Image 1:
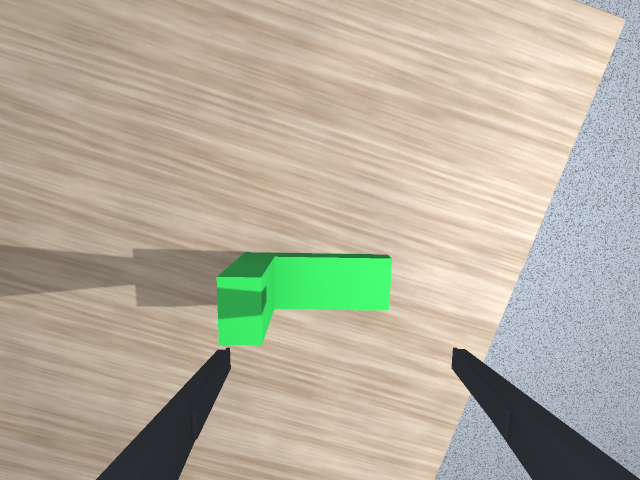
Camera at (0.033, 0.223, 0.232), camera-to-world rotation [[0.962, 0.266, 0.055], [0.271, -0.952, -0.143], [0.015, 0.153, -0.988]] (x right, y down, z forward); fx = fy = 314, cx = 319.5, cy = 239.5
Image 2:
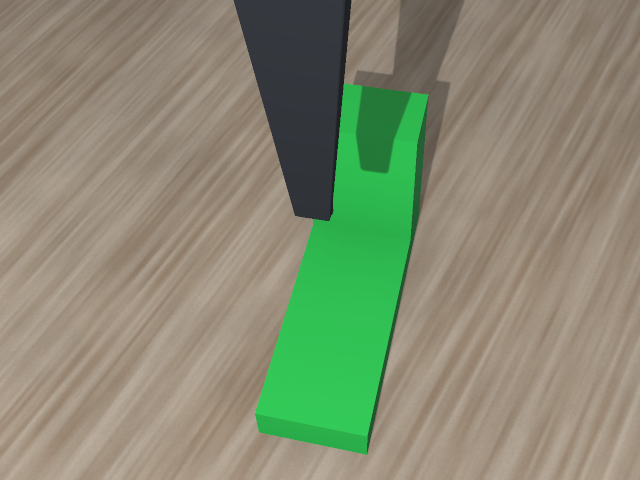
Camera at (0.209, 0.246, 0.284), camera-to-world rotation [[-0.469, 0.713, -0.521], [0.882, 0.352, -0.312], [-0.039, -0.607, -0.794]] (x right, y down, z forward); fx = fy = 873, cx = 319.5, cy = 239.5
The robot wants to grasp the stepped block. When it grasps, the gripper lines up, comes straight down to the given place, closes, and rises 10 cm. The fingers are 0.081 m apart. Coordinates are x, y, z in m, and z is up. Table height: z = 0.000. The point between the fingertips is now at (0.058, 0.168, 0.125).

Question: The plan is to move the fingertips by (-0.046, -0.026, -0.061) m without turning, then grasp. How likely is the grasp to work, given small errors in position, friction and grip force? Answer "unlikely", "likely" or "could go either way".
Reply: likely
